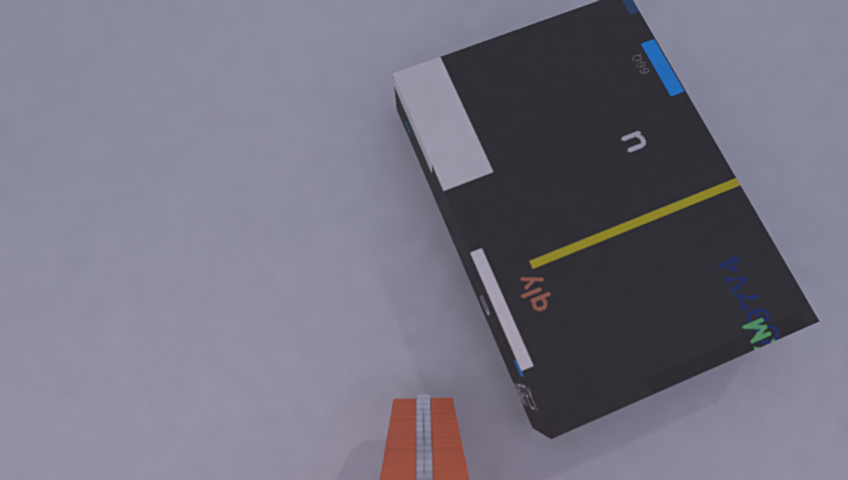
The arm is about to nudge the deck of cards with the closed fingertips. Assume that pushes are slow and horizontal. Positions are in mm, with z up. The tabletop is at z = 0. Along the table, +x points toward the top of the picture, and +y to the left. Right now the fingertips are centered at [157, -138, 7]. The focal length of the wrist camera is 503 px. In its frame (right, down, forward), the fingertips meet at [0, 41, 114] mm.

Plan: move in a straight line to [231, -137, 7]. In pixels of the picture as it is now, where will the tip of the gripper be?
[417, 121]

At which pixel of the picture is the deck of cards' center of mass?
[581, 202]

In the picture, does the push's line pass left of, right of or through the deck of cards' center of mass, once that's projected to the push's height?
Left of it

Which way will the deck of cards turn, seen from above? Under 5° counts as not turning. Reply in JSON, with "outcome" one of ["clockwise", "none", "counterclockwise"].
{"outcome": "clockwise"}
